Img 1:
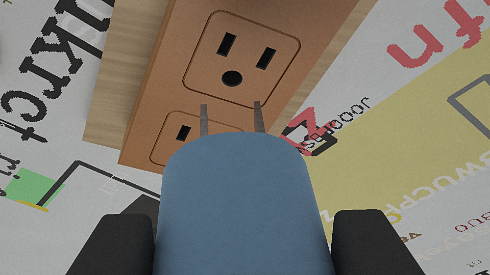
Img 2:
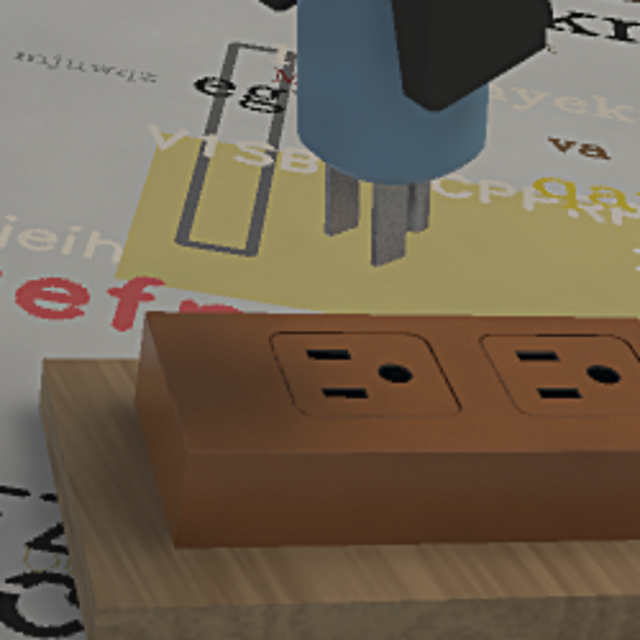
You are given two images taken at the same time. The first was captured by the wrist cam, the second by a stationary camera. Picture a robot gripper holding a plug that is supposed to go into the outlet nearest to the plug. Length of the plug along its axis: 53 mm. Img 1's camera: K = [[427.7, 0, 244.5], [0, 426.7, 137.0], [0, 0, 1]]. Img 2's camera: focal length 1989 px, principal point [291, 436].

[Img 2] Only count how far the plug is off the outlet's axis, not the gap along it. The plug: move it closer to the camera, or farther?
Farther
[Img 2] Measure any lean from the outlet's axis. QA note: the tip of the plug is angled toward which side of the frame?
Right
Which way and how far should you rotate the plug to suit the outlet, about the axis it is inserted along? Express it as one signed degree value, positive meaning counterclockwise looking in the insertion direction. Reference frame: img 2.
-24.0°
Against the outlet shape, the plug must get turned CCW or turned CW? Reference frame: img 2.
CW
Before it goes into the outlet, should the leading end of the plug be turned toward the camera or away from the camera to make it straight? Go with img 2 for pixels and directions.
toward
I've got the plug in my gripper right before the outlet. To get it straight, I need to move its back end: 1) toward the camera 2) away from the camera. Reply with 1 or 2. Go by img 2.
2
